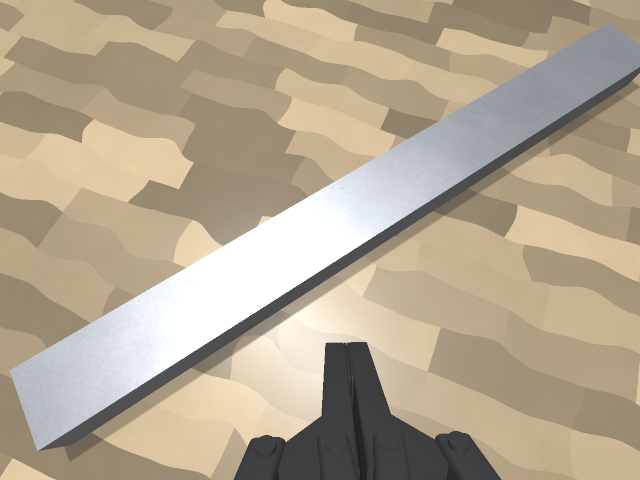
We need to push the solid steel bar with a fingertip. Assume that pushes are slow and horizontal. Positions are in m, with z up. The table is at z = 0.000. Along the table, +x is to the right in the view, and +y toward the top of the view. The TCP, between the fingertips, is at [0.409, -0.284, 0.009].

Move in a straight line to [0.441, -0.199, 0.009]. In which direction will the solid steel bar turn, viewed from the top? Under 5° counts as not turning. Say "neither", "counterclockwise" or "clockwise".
neither

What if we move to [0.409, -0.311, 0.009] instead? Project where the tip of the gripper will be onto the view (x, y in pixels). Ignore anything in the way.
[348, 460]

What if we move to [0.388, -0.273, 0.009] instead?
[284, 331]
